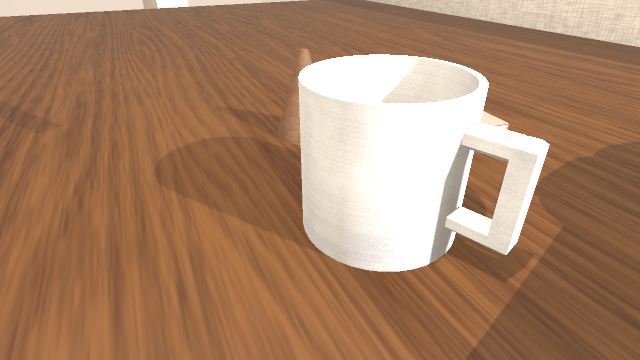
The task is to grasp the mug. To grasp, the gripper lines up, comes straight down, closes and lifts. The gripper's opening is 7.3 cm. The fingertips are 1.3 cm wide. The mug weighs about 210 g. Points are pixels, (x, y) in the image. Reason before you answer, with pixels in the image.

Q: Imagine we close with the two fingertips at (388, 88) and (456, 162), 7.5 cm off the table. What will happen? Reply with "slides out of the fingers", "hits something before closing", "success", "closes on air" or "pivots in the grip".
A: Way in: clear.
The fingers overlap it by 0.5 cm from their tips.
Width at the pads: 0.4 cm
Once gripped, the pads press on it about 5° from head-on.
Weight: about 210 g
Center of mass: (391, 170), 3.5 cm horizontally from the middle of where it's gripped
The pads can hold that.
Answer: success
